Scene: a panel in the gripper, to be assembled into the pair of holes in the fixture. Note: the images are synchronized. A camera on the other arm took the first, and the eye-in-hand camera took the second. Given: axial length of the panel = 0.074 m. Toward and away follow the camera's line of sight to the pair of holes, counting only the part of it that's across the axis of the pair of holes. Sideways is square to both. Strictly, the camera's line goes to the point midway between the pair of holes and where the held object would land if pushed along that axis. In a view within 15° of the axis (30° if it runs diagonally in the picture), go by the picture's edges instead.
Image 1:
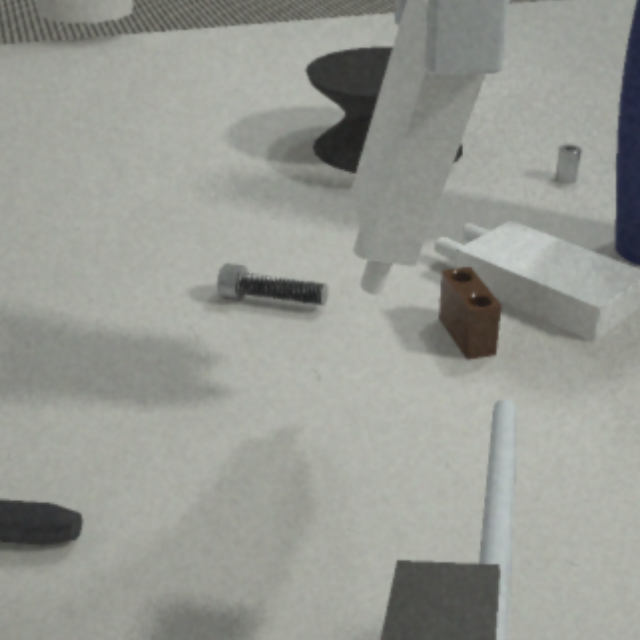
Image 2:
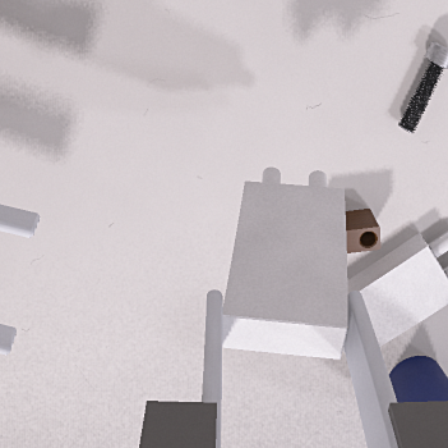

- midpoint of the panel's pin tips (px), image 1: (367, 270)
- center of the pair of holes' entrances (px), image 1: (470, 287)
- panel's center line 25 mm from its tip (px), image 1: (392, 193)
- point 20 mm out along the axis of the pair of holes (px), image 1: (475, 231)
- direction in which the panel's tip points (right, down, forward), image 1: [-0.28, 0.73, 0.62]
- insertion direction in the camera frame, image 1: [-0.02, 0.82, 0.57]
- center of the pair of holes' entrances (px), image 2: (349, 241)
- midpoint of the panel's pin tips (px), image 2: (294, 175)
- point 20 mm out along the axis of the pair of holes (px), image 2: (358, 265)
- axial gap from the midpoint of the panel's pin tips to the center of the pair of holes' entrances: 0.0242 m
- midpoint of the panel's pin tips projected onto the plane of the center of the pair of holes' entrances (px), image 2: (287, 153)
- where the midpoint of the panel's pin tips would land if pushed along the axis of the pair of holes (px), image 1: (367, 343)

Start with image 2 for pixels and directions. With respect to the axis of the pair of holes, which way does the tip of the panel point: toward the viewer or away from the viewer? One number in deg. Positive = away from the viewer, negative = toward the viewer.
-10

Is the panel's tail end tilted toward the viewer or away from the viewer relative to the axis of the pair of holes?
away

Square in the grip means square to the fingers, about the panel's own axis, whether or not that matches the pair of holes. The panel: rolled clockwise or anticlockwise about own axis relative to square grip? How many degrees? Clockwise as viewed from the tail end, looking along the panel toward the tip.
1° anticlockwise

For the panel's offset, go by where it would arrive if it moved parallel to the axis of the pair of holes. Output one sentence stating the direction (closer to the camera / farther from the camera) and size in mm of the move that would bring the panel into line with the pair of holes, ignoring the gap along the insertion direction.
Move it 45.7 mm farther from the camera.

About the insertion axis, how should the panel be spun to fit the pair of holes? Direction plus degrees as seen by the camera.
CCW 8°

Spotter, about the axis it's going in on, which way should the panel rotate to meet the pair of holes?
Counterclockwise

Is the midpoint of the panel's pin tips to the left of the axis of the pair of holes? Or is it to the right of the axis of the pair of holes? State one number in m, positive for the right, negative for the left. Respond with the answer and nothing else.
-0.0108

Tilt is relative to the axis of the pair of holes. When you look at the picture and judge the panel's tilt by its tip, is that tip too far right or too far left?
The tip is too far right.

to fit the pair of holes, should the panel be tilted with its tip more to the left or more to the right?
left

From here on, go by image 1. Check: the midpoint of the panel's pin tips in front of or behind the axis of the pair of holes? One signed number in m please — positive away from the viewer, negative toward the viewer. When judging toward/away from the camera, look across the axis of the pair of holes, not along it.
-0.0353

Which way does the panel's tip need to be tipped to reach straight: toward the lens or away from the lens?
Toward the lens, by 5°.

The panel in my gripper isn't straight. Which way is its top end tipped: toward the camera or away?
Toward the camera.
